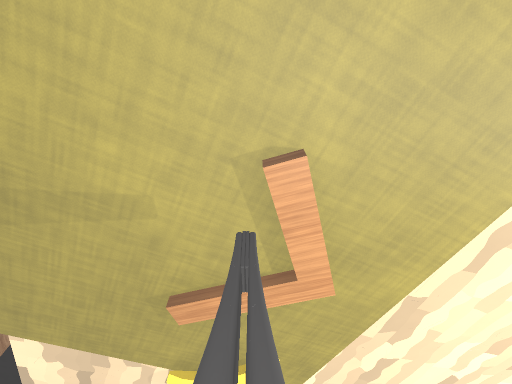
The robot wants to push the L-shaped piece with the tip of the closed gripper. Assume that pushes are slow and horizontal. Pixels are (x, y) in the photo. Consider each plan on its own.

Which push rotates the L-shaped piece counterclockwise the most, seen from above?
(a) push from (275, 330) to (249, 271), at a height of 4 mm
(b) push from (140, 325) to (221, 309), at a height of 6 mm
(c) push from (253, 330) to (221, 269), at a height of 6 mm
(b)

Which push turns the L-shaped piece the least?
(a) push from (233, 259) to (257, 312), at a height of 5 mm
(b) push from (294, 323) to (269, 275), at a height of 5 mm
(b)

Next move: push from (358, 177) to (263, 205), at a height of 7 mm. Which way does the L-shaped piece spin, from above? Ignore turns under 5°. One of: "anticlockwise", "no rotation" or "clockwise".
anticlockwise
